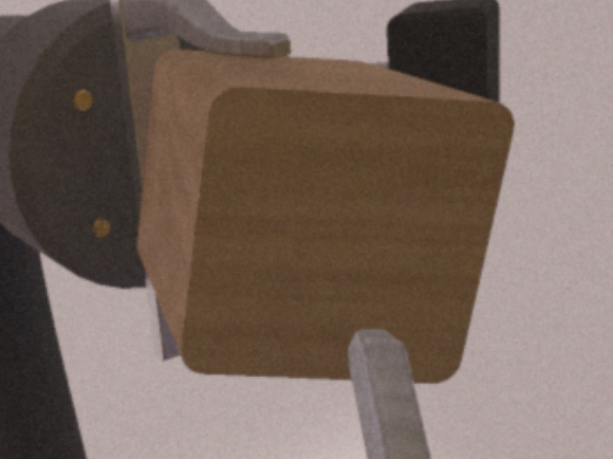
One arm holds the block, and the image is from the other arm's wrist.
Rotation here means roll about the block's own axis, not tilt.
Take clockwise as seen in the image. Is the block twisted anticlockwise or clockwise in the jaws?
Clockwise

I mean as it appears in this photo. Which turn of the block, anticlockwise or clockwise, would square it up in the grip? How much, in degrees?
Anticlockwise, 12°

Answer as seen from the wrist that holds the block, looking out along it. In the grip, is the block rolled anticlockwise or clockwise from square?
Anticlockwise

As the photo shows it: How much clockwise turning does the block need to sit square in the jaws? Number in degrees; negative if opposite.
-12
